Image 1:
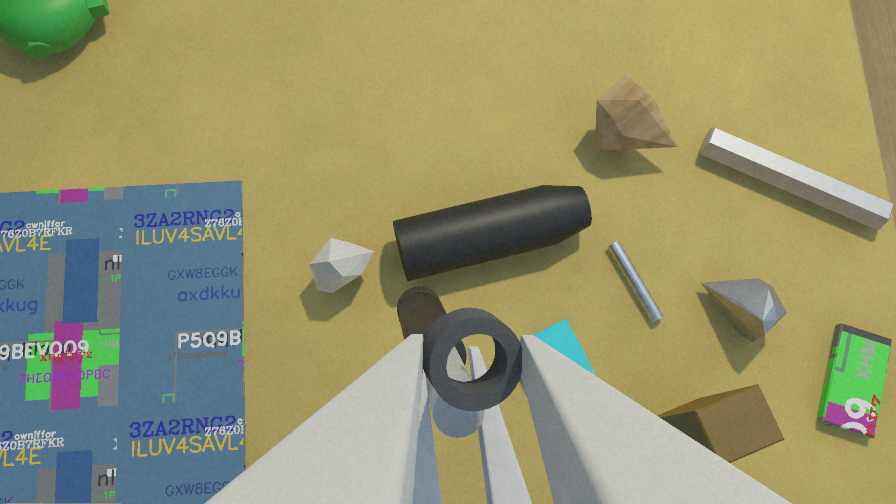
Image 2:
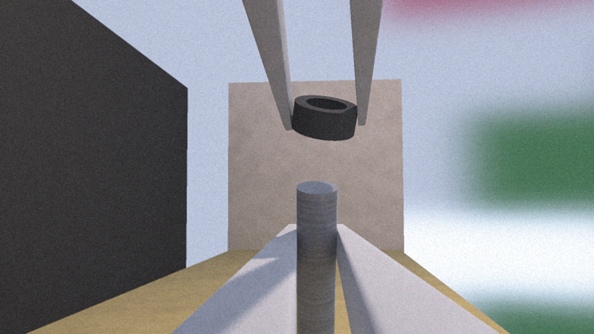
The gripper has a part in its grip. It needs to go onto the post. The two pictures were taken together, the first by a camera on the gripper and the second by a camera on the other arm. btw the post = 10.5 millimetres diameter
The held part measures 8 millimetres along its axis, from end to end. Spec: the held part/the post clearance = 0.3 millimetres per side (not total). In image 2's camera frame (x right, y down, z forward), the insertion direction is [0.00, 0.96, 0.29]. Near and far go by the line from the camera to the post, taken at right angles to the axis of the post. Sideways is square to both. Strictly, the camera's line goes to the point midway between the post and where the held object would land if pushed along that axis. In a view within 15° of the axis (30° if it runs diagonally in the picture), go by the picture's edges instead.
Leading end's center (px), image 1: [466, 352]
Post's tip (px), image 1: [458, 412]
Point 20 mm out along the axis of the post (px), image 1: [471, 445]
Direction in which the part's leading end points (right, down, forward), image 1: [-0.23, -0.16, 0.96]
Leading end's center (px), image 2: [322, 130]
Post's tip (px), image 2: [317, 187]
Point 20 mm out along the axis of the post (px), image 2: [318, 108]
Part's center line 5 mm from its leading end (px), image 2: [325, 113]
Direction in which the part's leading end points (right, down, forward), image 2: [-0.12, 0.93, 0.36]
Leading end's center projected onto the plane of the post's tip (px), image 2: [322, 170]
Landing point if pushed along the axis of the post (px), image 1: [459, 340]

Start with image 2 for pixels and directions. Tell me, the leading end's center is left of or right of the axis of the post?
Right

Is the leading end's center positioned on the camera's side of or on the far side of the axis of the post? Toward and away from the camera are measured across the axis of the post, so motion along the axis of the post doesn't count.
Far side

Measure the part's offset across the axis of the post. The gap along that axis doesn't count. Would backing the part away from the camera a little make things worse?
Yes

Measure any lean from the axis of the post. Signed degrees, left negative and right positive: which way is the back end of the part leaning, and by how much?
+7°

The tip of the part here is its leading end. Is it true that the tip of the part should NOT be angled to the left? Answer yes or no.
yes

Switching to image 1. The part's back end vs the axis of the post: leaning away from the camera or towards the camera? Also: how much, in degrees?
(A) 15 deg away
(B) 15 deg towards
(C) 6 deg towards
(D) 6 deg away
D

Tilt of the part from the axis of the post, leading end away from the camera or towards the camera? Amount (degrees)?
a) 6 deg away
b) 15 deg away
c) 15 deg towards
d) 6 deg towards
d

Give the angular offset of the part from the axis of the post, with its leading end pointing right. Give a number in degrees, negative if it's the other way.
-6

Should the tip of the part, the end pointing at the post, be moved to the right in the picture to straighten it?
Yes
